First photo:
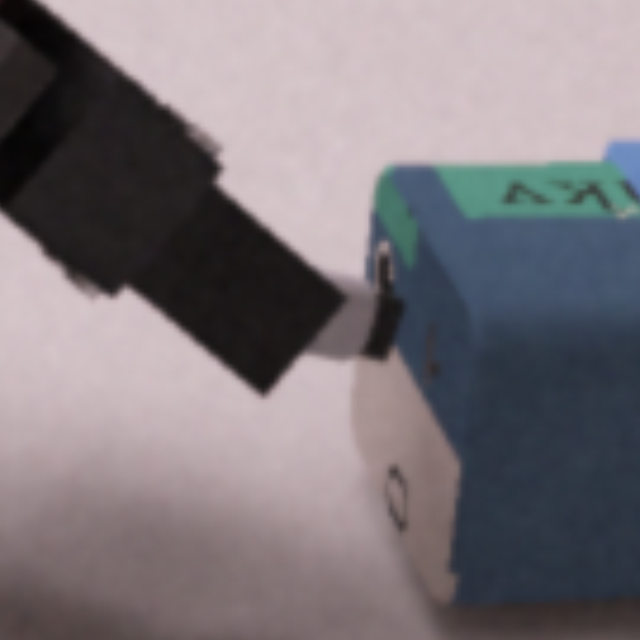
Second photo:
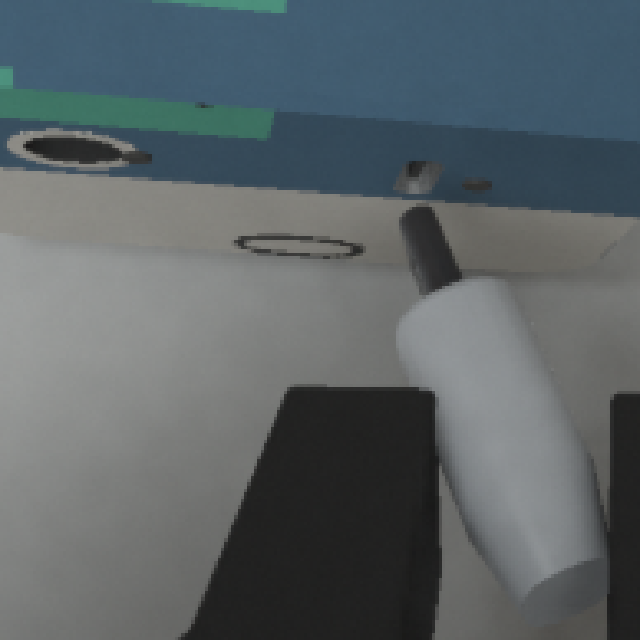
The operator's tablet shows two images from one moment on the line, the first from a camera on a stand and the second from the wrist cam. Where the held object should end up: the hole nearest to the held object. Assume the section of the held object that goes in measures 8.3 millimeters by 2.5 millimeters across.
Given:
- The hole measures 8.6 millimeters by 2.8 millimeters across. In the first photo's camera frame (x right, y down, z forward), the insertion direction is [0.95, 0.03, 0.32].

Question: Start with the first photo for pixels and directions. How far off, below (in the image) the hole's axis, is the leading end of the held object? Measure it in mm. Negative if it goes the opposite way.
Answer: -3

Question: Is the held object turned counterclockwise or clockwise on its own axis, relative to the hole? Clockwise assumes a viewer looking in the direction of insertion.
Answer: Counterclockwise

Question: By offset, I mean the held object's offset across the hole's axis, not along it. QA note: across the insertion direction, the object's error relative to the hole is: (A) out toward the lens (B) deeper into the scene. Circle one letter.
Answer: A

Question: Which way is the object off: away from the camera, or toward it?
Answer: toward

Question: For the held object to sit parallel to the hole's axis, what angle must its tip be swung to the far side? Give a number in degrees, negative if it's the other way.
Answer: -28

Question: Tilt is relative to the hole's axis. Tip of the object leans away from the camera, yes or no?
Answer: Yes
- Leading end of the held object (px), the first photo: [392, 330]
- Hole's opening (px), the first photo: [429, 354]
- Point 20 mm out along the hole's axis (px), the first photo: [271, 358]
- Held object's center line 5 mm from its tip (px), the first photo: [362, 322]
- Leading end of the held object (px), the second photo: [421, 237]
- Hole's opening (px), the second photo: [418, 177]
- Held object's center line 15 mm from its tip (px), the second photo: [501, 429]
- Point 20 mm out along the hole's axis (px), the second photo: [399, 474]
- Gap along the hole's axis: 5 mm
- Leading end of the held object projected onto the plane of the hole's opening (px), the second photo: [425, 164]
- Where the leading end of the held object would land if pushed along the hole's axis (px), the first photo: [431, 329]

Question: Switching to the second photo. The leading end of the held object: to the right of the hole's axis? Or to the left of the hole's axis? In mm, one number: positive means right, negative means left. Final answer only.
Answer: 0
